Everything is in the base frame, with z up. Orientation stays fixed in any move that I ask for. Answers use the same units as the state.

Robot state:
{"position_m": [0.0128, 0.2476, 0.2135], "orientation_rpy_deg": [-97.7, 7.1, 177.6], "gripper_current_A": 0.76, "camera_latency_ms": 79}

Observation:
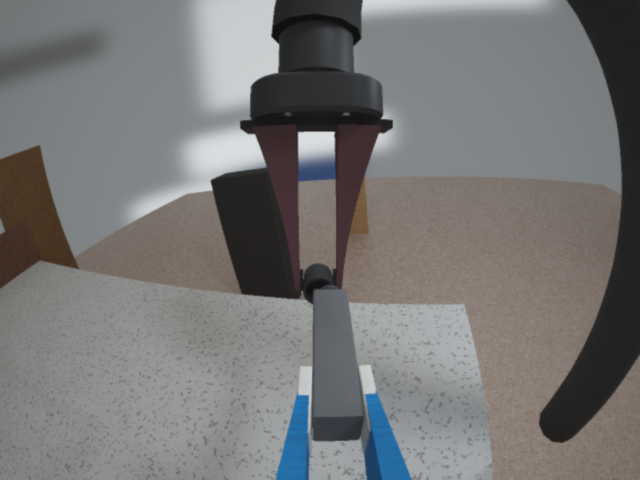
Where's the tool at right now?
[0.0128, 0.2476, 0.2135]
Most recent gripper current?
0.76 A
